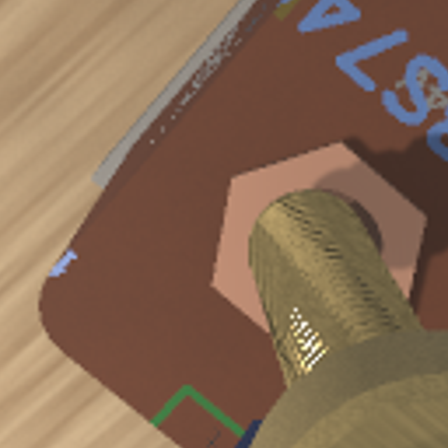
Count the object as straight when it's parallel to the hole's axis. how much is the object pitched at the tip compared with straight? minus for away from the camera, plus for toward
-2°
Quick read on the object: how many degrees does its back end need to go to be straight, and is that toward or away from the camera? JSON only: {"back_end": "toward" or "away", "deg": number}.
{"back_end": "away", "deg": 2}
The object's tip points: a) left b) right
a
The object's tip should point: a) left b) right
b
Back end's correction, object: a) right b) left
b
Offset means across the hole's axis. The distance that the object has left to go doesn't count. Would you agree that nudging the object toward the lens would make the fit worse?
Yes
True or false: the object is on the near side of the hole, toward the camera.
True
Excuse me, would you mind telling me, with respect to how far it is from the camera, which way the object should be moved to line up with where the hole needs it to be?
Farther from the camera
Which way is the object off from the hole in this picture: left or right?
left
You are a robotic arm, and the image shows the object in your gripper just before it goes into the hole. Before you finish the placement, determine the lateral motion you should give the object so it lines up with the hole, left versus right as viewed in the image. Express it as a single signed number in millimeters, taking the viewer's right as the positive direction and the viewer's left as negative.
+1.7 mm
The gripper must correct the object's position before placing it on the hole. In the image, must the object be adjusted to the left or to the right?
To the right
